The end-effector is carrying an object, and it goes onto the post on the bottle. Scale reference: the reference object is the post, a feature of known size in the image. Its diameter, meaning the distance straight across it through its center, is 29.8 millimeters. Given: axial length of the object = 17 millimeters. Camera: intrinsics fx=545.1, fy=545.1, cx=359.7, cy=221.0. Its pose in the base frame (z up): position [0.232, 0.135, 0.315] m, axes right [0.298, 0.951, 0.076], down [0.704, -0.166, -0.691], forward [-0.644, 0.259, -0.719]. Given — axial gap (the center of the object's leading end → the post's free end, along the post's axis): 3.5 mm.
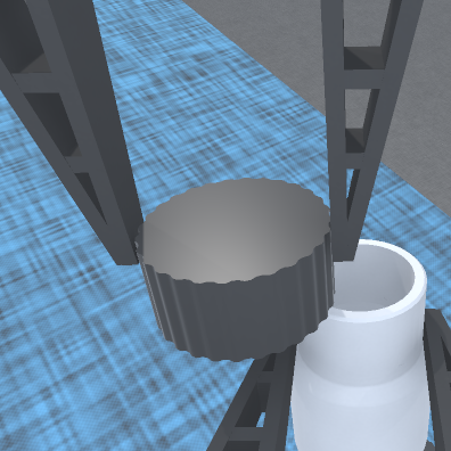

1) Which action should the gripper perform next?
Move the object 23.8 mm right and 8.4 mm farther from the camera. Then push it straight on.

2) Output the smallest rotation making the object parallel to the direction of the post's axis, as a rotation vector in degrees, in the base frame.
[-1, -1, 0]

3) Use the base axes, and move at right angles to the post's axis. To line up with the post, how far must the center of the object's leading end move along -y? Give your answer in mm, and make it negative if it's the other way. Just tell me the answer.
-24.9

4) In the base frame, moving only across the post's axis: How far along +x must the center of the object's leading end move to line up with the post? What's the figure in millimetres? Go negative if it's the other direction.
-3.7

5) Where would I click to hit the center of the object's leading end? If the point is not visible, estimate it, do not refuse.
(247, 295)

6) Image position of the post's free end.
(359, 274)

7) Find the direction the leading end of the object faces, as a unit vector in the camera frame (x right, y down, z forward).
[0.01, 0.84, 0.54]

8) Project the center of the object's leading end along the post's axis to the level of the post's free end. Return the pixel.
(249, 309)

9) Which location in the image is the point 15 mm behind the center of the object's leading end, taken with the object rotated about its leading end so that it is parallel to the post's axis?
(238, 233)
